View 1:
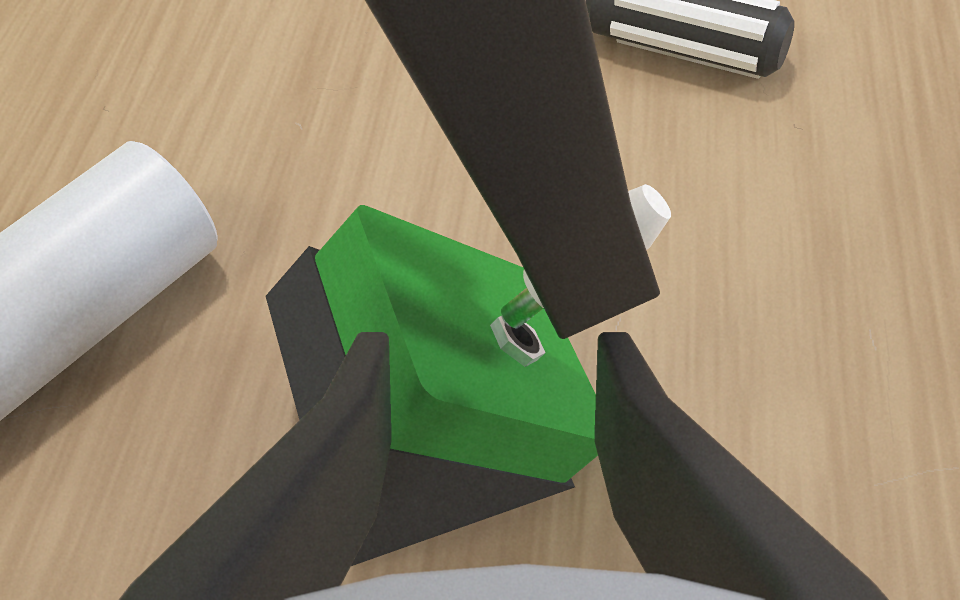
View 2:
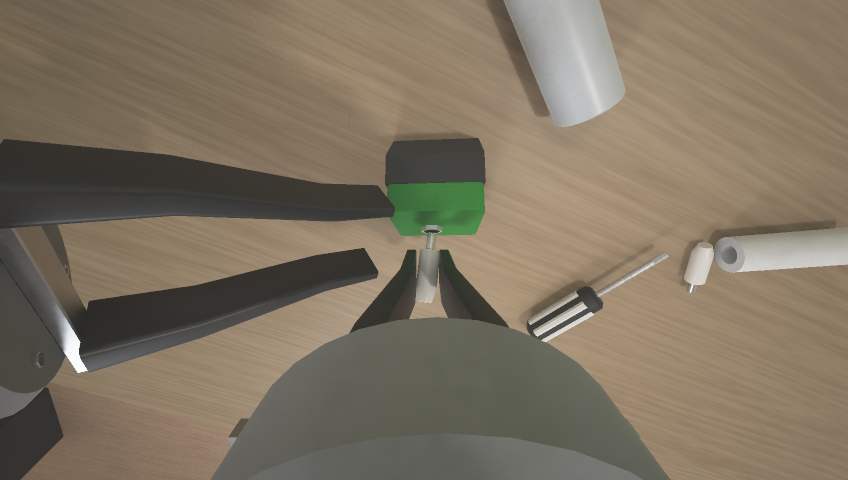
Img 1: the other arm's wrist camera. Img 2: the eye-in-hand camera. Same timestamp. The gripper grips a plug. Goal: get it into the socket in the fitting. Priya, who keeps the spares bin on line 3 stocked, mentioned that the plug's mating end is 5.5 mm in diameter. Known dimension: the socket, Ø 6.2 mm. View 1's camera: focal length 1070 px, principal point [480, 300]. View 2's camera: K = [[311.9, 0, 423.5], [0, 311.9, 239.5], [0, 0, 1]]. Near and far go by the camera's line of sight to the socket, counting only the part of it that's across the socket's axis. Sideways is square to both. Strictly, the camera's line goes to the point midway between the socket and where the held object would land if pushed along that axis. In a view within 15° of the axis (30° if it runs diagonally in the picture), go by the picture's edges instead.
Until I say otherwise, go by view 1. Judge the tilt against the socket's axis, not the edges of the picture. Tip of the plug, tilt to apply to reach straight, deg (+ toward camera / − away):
4°
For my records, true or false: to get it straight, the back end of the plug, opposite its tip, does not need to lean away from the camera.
False
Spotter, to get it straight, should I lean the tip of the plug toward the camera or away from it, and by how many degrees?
Toward the camera, 4°
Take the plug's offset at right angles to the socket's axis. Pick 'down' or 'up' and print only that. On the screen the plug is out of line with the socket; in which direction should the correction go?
down
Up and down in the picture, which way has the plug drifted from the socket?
Up
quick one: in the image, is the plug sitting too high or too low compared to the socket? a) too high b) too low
a
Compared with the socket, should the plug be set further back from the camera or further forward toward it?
Further back
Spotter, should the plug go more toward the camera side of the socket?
No
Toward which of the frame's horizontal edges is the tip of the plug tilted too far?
Toward the top edge
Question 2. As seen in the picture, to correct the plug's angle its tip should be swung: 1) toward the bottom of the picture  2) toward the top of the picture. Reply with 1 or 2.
1
